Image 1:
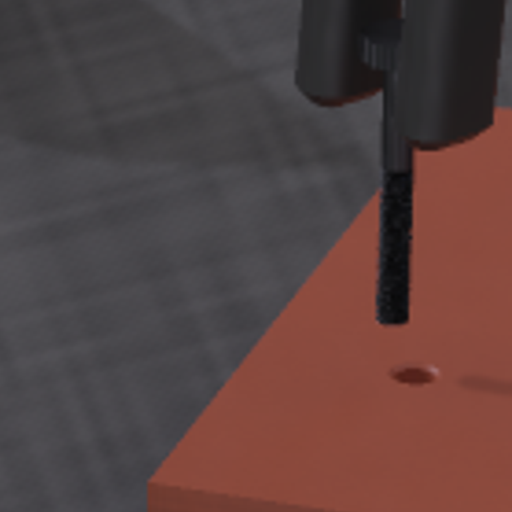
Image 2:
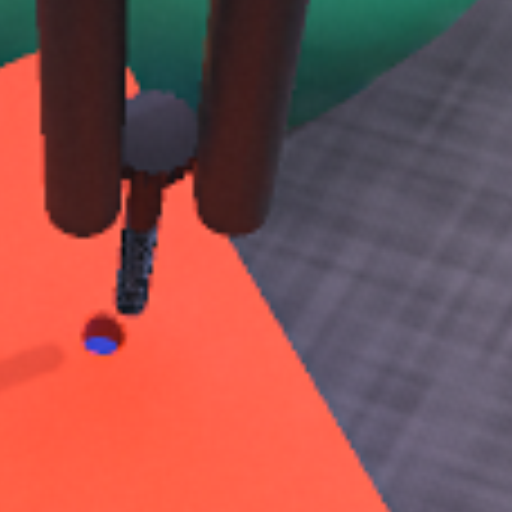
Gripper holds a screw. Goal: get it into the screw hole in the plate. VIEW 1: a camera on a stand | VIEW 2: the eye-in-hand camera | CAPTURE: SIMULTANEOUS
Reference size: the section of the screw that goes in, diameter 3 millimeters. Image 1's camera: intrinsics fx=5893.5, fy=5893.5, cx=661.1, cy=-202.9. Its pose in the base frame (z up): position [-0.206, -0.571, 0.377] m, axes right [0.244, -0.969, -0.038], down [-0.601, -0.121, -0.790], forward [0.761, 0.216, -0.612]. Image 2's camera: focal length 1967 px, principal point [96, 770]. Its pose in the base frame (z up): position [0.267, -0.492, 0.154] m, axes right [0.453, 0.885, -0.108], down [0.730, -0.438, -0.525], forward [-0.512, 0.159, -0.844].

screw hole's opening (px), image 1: [414, 373]
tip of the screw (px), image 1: [392, 320]
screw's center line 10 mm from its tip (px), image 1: [395, 213]
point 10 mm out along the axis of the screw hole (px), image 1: [418, 267]
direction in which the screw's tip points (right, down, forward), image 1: [-0.05, 0.95, 0.32]
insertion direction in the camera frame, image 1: [-0.05, 0.95, 0.32]
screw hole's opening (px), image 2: [102, 333]
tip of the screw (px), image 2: [130, 302]
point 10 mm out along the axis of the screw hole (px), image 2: [108, 279]
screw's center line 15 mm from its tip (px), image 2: [142, 213]
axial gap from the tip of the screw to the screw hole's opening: 4.6 mm
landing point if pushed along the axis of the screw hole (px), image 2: [127, 327]
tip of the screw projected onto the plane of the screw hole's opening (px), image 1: [390, 368]
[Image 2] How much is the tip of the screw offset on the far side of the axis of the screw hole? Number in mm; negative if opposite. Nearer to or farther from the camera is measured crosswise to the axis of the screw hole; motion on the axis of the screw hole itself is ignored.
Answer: 1.0
